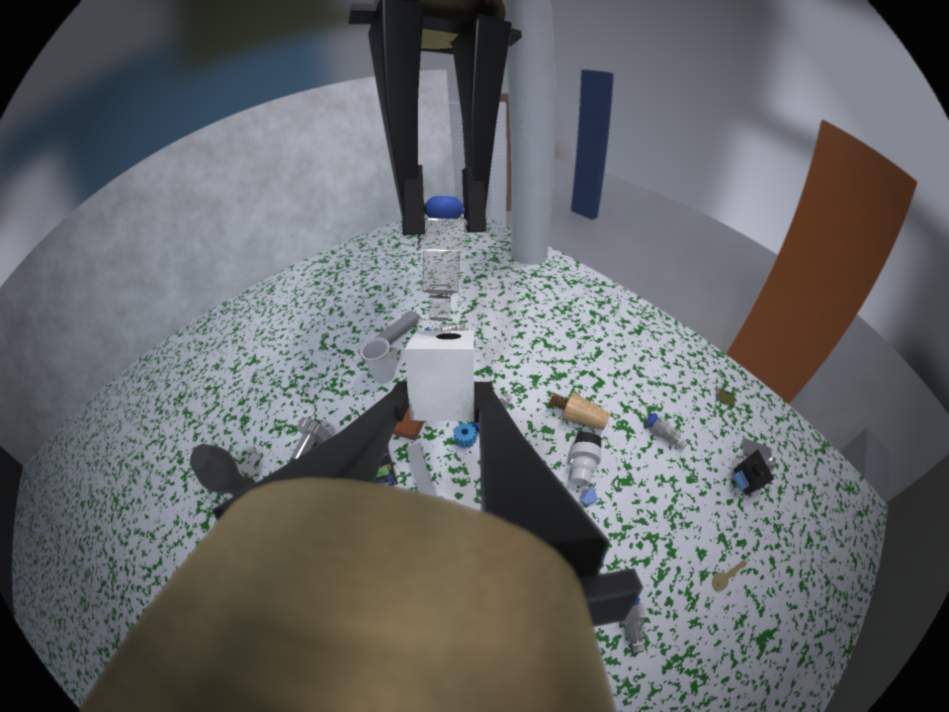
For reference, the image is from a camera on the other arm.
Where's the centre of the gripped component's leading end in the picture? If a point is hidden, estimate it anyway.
(439, 319)

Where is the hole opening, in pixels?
(448, 336)

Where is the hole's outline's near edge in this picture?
(448, 339)

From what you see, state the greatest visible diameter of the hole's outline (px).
24 px

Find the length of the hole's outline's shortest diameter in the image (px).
6 px

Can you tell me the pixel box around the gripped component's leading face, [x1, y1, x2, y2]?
[429, 317, 449, 321]

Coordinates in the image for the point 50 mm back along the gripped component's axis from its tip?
(443, 211)

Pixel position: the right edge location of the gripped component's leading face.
(449, 319)

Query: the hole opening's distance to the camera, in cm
15.5 cm

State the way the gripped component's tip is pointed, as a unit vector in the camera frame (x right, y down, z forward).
[-0.05, 0.95, 0.30]

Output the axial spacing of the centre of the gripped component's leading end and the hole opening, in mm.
7.9 mm

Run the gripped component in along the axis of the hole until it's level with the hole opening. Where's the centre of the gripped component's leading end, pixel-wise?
(439, 335)

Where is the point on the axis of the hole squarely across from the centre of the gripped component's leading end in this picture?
(448, 319)

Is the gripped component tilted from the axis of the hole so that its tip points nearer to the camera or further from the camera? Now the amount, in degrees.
nearer, 1°

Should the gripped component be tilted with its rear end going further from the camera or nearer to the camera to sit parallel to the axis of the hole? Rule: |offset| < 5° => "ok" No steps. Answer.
ok

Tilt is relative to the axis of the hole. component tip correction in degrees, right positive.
3

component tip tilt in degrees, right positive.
-3

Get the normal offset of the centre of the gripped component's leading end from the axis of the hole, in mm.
4.7 mm

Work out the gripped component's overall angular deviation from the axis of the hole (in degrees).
3°
